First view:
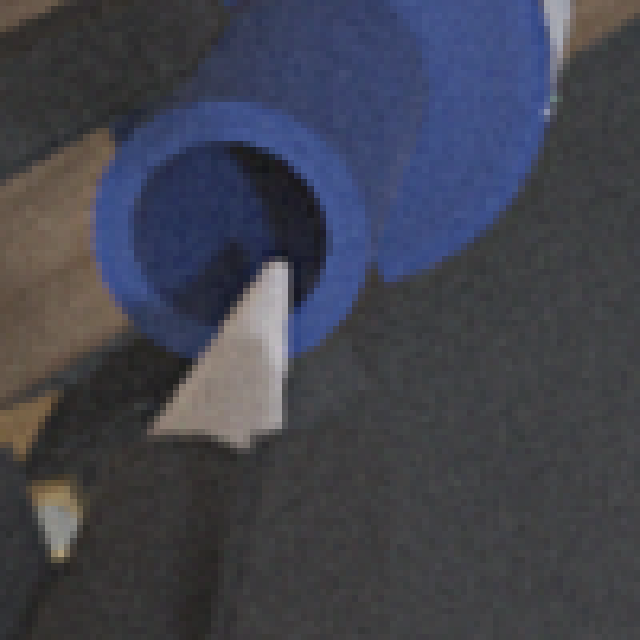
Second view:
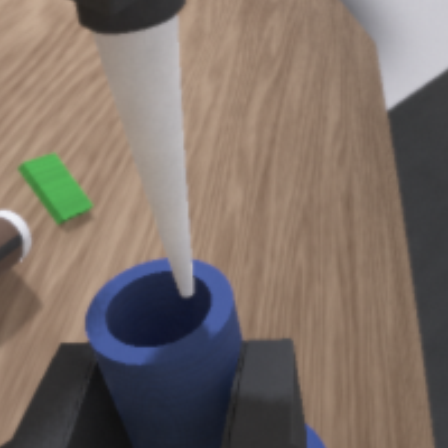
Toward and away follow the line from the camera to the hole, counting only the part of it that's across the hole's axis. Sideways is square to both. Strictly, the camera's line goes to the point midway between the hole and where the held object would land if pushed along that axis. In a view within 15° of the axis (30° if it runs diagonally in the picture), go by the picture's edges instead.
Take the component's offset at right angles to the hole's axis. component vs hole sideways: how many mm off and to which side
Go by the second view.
5.0 mm, right
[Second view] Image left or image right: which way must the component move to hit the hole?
Image left
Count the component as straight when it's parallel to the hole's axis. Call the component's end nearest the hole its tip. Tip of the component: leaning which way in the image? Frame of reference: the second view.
Left
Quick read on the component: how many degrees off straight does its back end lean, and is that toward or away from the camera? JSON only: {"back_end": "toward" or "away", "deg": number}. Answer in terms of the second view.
{"back_end": "away", "deg": 2}
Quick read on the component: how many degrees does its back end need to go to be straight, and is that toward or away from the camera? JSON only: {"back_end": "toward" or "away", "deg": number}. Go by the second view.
{"back_end": "toward", "deg": 2}
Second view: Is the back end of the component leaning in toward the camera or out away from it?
away
